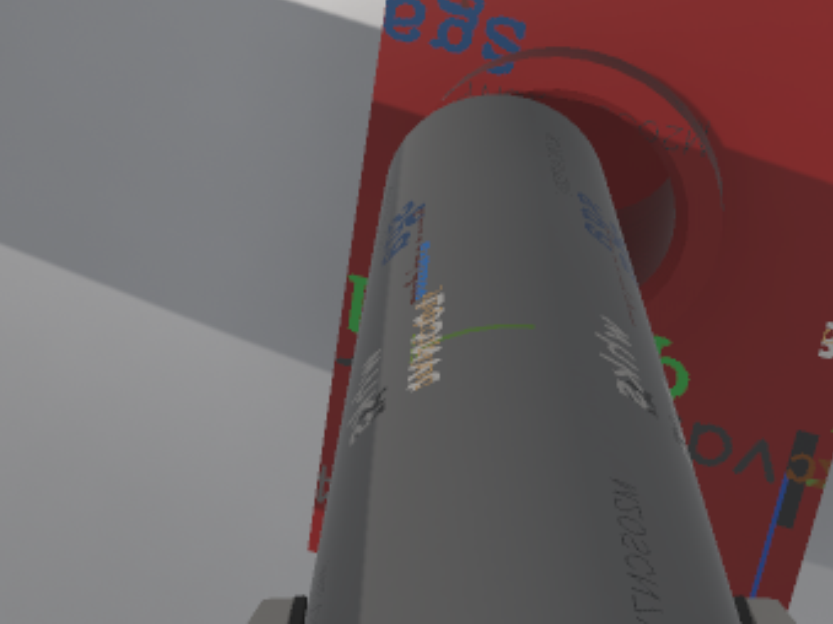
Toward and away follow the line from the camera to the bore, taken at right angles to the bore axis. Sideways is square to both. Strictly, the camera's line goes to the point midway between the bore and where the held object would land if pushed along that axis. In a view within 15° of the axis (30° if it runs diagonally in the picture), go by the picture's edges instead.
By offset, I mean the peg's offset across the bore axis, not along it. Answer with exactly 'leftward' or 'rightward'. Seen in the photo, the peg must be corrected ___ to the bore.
rightward
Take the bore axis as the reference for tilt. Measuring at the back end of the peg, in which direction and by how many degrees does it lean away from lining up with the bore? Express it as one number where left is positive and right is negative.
-12°
